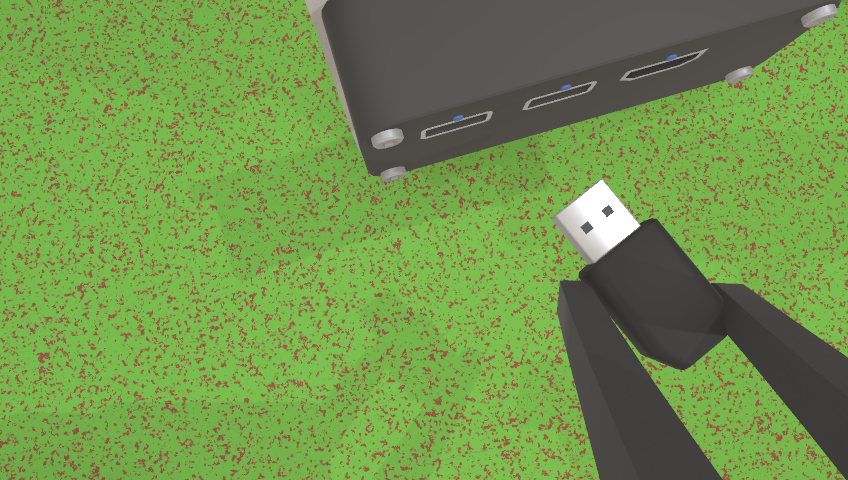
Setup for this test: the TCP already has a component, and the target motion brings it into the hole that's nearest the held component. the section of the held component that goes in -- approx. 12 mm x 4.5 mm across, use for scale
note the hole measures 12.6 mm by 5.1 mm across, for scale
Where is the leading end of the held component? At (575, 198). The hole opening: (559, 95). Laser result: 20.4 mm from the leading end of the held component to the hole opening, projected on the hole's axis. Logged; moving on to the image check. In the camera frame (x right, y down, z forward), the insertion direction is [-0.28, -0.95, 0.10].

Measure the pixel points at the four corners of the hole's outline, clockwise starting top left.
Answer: (531, 100), (592, 82), (586, 91), (526, 108)
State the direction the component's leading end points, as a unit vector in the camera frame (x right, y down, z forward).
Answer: [-0.62, -0.78, 0.08]
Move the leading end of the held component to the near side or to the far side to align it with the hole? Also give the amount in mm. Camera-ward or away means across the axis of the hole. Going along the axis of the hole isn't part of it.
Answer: 1.0 mm to the near side
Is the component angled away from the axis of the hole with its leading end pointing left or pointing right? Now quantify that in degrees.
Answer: 20.8° left
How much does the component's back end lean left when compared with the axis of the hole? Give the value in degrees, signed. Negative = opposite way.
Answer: -20.8
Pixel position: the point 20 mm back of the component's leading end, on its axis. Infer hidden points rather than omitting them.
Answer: (640, 277)
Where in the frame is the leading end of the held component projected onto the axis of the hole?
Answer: (590, 193)
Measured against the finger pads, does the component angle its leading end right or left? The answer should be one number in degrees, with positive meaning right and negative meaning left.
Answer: -39.3
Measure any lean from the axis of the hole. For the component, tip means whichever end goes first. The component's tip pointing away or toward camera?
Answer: toward
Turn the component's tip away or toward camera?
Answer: away
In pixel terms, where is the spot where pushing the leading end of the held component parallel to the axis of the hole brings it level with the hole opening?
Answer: (544, 102)
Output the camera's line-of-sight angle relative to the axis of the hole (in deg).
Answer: 76.0
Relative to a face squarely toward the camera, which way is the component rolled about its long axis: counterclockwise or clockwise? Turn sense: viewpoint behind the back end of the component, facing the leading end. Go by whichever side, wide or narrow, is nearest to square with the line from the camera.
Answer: clockwise
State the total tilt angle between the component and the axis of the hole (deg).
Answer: 21.8
